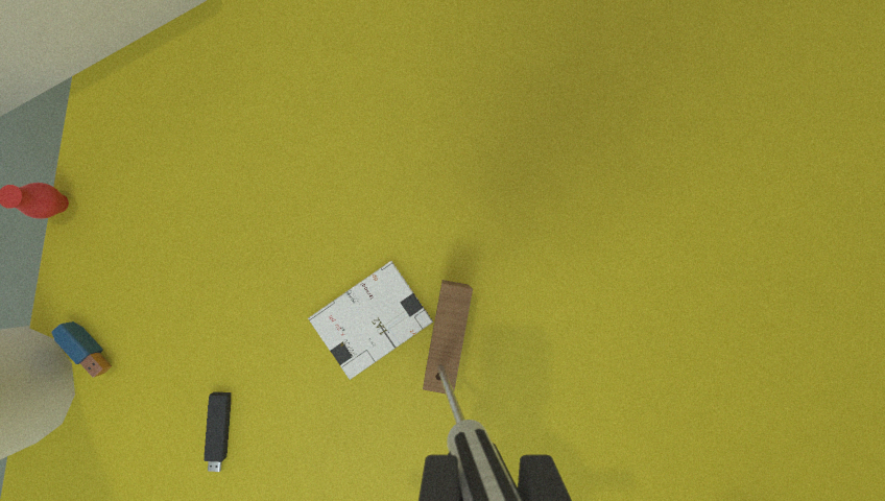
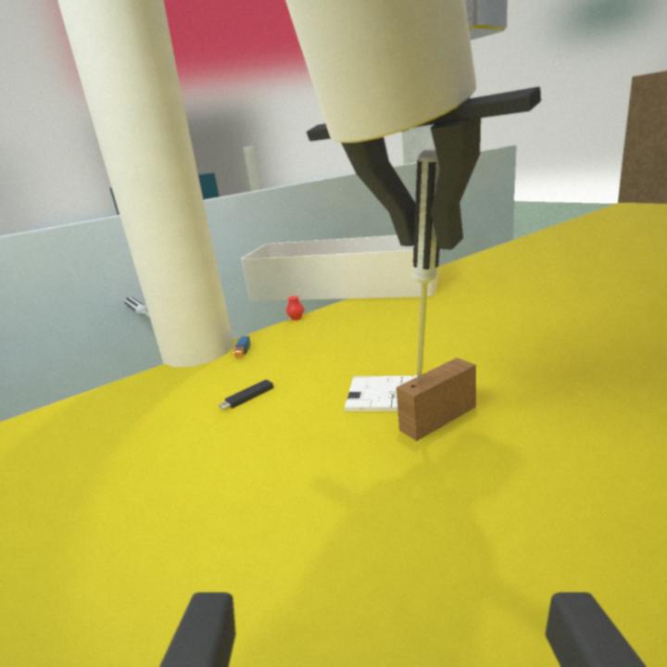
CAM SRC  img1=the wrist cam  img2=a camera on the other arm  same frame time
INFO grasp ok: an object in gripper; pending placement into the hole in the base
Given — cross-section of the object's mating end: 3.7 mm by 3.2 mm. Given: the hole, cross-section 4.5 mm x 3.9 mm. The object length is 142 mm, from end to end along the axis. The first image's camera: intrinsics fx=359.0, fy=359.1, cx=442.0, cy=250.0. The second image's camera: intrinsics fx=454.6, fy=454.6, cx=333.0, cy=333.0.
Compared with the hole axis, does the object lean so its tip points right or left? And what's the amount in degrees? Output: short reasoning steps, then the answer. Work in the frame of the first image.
Tip at (440, 367)
50 mm back along its center line: (455, 409)
If it were straight, that would be at (439, 406)
The difference has a component of 16.2 px right
At about 2.53 px/mm, that's 16.2 / 2.53 = 6.4 mm
Its back end leans asin(6.4 / 50) = 7° that way, so its tip points left
Answer: 7° left
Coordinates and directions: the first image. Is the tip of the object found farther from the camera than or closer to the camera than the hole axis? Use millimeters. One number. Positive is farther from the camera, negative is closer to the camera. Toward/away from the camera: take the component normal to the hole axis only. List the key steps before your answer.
The first image: tip at (440, 367), hole at (439, 376)
The second image: tip at (419, 381), hole at (413, 386)
Let g be the gap along the axis, d the offset away from the first image's camera, and s the offset to the right in the first image
s ≈ 0.5 mm
In the first image it looks -4.5 mm out along the axis: 0.31 g + 0.95 d = -4.5
In the second image it looks 3.3 mm out along the axis: 0.87 g - 0.39 d - 0.32 s = 3.3
Solving: g = 1.6 mm, d = -5.3 mm
Answer: -5.3
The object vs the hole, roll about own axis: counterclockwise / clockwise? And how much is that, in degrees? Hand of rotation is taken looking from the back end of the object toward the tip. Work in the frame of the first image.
Unclear from this view: somewhere between 15° clockwise and 21° counterclockwise. A closer look or another angle would help.
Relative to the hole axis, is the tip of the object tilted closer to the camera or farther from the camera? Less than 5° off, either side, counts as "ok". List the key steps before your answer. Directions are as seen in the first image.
Tip at (440, 367)
50 mm back along its center line: (455, 409)
If it were straight, that would be at (439, 406)
The difference has a component of 2.6 px farther from the camera
At about 2.56 px/mm, that's 2.6 / 2.56 = 1.0 mm
Its back end leans asin(1.0 / 50) = 1° that way, so its tip points closer to the camera
Answer: ok
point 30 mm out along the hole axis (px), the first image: (438, 398)
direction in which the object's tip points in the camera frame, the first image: [-0.13, 0.00, 0.99]
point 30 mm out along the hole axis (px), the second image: (411, 344)
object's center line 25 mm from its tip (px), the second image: (420, 348)
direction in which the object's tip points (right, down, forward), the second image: [0.04, 0.87, 0.48]
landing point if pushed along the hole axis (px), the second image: (419, 383)
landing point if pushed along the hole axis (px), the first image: (440, 366)
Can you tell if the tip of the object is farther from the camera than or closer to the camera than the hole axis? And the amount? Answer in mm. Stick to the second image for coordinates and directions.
3.8 mm farther
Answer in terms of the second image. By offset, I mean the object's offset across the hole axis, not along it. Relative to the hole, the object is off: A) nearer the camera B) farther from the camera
B
